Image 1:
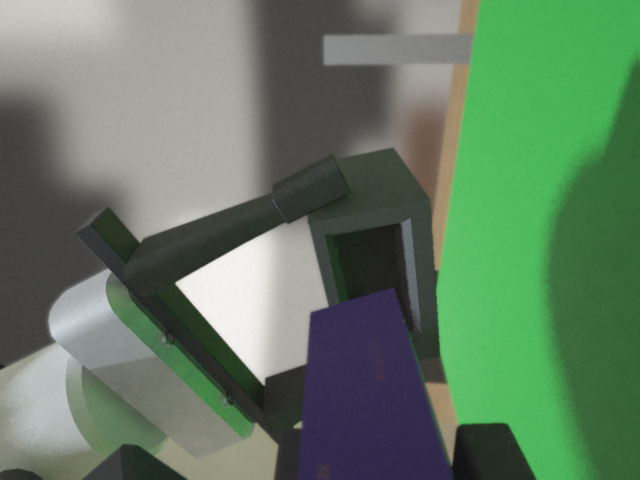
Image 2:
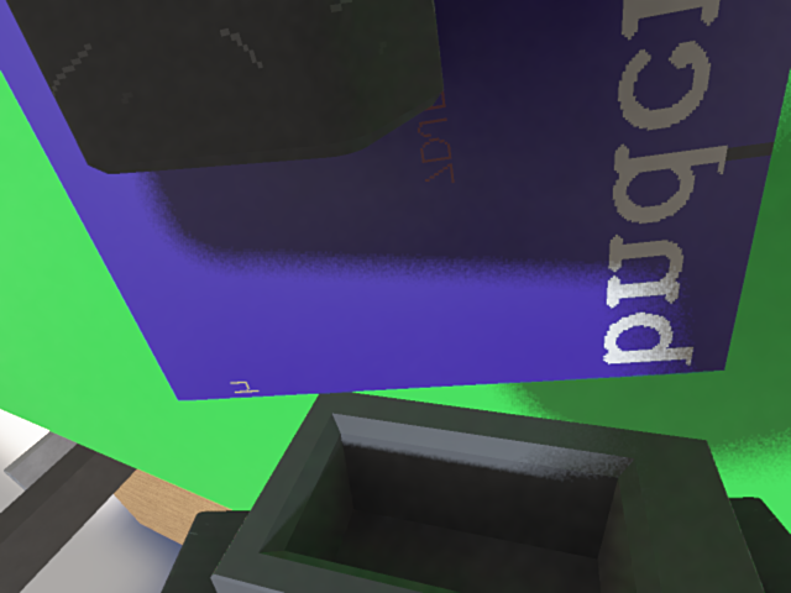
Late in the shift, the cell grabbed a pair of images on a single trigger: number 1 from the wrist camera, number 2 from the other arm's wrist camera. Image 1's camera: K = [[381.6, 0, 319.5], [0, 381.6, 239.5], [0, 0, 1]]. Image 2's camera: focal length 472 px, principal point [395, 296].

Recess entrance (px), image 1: [377, 290]
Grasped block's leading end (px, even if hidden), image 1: [377, 366]
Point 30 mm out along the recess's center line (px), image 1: [397, 368]
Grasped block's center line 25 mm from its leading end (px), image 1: [394, 470]
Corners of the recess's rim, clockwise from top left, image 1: [332, 239], [403, 225], [415, 334], [355, 344]
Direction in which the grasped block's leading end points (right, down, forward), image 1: [0.02, -0.40, 0.92]
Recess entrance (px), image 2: [459, 502]
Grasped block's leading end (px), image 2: [429, 323]
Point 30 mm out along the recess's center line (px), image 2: [459, 302]
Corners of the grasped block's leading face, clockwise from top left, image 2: [266, 294], [627, 258], [705, 372], [193, 400]
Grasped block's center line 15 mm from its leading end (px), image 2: [401, 155]
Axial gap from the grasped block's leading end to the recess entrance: 30.3 mm
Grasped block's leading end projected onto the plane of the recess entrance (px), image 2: [437, 531]
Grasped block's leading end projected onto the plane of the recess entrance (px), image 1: [361, 288]
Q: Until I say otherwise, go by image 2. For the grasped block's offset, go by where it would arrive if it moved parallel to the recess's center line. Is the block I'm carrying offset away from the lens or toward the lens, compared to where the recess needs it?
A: It's offset toward the lens.
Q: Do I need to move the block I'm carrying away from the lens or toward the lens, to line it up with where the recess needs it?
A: I need to move it away from the lens.
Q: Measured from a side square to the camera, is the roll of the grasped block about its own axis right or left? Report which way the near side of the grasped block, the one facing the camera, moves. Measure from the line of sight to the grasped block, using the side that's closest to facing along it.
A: Left
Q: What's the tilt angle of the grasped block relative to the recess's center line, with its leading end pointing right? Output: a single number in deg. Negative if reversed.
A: 6
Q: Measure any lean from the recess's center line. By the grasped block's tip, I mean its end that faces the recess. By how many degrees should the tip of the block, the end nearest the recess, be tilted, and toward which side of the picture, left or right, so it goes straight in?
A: 6° to the left
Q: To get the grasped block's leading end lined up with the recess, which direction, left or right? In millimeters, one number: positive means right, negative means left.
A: 2.8
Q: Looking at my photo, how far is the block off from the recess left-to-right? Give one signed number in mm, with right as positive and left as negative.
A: -2.8 mm
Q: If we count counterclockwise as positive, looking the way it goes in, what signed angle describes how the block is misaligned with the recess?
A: 8°
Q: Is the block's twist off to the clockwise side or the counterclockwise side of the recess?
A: counterclockwise
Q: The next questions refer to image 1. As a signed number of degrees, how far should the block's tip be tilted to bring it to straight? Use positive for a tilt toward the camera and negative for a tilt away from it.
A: +6°
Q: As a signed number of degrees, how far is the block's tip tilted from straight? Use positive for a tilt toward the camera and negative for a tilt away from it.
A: -6°
